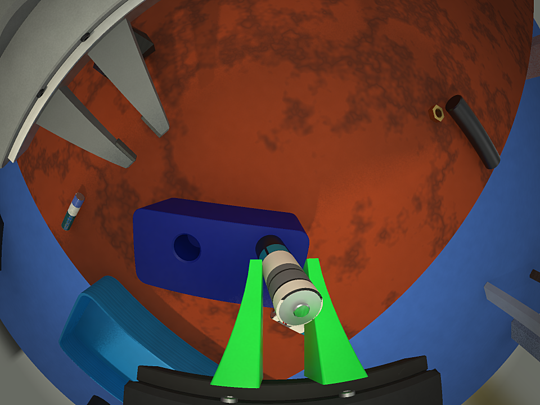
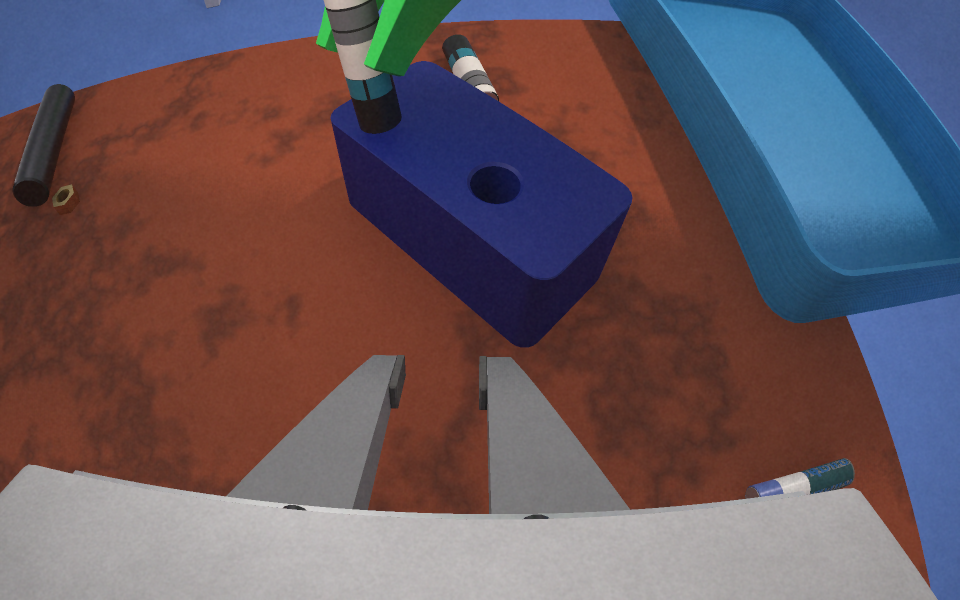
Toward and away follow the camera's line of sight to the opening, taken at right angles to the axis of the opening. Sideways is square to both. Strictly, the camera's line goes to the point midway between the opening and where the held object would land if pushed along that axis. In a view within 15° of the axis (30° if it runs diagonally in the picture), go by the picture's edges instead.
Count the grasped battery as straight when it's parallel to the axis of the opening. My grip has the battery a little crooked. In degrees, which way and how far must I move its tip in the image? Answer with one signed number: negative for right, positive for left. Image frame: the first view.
-9°
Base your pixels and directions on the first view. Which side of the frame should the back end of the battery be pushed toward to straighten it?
Left
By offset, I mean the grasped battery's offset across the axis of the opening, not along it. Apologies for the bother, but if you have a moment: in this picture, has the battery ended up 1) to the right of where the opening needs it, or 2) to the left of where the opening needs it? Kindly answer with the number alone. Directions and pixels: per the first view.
1
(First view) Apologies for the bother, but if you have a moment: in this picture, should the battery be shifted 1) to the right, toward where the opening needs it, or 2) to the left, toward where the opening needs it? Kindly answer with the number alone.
2
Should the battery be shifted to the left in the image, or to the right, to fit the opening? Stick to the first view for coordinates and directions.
It should be shifted to the left.
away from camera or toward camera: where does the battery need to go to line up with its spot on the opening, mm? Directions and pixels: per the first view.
away from camera, 23 mm
